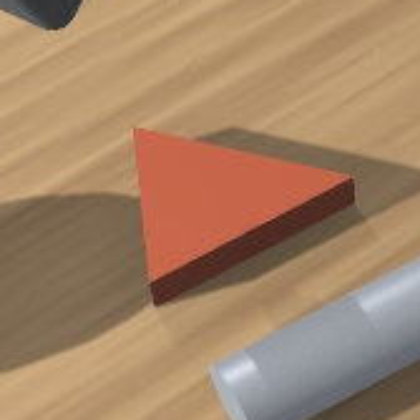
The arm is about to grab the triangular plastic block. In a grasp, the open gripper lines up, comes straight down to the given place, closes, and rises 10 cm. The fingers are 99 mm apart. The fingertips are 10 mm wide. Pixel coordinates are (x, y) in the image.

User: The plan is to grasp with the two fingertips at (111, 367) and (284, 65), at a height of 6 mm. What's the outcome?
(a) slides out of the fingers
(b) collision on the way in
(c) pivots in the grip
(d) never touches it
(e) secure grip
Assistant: e
